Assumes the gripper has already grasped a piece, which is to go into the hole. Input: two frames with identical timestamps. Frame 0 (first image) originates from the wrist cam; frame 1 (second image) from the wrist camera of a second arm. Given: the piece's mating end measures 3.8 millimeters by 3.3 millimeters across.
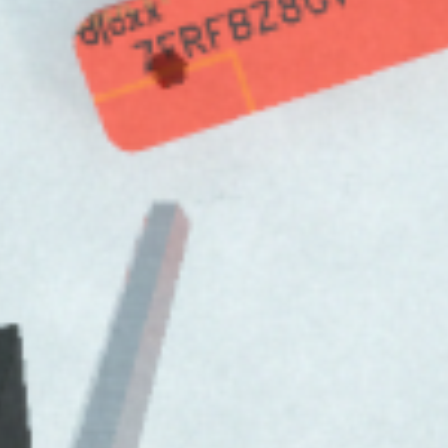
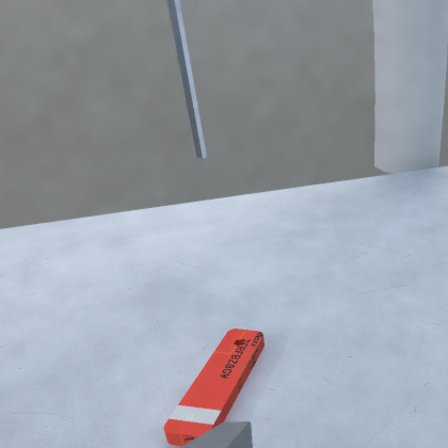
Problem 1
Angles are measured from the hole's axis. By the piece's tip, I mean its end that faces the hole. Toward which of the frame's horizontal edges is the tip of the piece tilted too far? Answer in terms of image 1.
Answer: Toward the top edge
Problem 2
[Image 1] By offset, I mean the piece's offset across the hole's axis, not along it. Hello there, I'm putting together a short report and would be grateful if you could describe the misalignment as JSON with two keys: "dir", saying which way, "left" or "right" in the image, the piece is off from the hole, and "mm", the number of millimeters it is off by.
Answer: {"dir": "right", "mm": 5}
